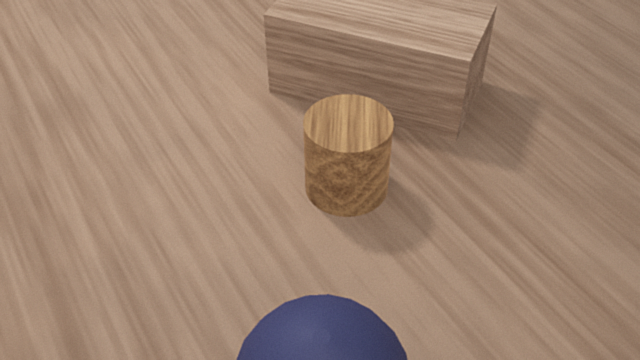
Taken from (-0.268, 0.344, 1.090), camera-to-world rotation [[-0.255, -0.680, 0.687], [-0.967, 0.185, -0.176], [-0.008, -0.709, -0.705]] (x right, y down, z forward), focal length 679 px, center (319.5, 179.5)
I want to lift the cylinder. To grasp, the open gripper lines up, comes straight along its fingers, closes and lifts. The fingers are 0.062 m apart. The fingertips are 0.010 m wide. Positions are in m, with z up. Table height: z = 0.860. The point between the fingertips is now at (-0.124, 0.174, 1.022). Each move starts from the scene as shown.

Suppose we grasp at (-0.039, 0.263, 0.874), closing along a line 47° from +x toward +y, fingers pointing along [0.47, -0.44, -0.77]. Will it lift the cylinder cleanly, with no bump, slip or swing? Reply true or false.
true

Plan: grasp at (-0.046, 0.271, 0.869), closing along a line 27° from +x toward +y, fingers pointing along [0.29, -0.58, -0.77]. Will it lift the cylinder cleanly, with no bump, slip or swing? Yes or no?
Yes

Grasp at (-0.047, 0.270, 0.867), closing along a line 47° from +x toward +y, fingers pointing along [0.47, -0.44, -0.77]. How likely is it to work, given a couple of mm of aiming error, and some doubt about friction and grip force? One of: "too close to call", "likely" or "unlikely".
likely
